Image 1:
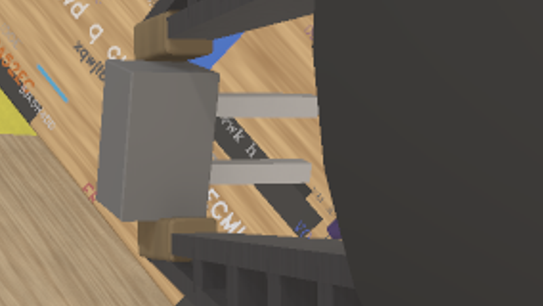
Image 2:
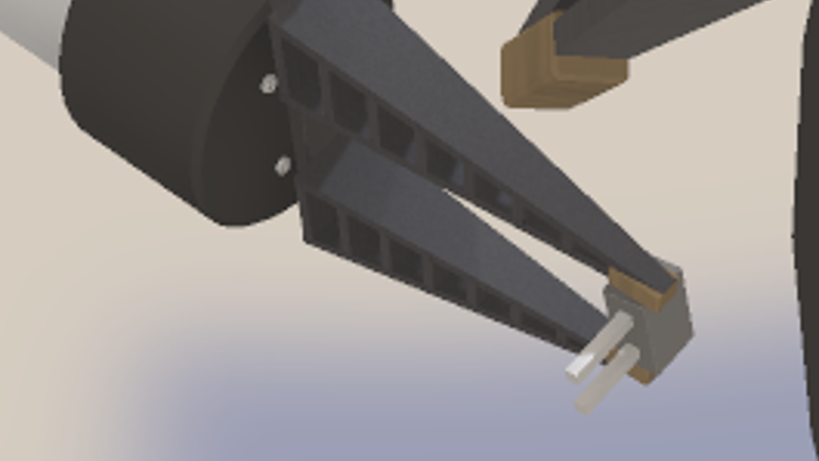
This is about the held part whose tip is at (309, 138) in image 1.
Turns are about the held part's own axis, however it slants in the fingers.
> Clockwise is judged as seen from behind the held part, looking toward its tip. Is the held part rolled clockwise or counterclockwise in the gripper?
Clockwise
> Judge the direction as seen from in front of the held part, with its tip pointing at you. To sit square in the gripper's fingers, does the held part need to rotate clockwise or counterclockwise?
Clockwise
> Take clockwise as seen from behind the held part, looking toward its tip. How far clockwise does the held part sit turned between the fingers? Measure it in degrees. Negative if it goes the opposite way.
15
